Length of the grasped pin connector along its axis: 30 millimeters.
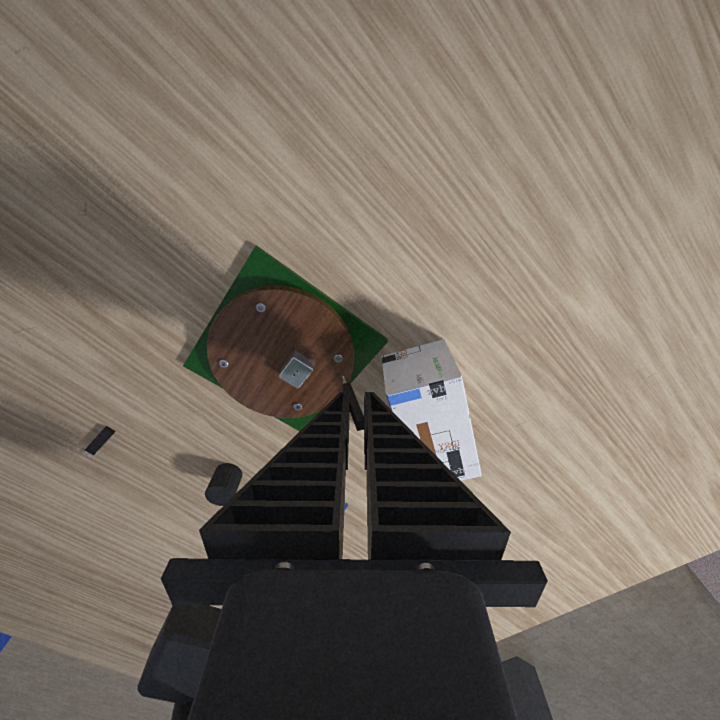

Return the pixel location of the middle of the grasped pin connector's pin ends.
(342, 378)

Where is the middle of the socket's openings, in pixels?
(295, 373)

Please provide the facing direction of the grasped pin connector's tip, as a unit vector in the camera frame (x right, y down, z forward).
[-0.30, -0.63, 0.72]

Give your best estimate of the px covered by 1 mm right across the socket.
2.1

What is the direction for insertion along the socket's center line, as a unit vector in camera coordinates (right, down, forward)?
[0.00, -0.49, 0.87]

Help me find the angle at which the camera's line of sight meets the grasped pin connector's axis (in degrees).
46 deg

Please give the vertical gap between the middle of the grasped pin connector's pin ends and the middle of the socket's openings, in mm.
3.3 mm

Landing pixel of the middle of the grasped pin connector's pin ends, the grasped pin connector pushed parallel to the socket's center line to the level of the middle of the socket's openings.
(343, 375)

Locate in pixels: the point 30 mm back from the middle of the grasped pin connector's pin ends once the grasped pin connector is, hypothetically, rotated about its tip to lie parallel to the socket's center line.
(339, 417)

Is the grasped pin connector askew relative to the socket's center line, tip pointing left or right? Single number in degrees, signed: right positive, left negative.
-19

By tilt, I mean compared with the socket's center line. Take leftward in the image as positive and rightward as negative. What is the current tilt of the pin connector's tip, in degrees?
19°

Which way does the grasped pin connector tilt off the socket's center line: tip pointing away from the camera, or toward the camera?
Toward

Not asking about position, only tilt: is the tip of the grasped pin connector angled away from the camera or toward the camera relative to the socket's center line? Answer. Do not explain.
Toward

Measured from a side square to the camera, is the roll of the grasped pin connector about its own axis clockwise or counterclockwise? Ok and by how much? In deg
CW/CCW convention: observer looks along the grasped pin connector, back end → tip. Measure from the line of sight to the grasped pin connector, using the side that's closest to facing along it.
Can't tell exactly from this view: somewhere between 32 deg clockwise and 9 deg counterclockwise. I'd look again from closer, or from another side.

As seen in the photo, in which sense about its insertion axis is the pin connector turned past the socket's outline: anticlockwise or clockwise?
anticlockwise

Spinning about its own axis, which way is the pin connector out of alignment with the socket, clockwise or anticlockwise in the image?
It's out anticlockwise.
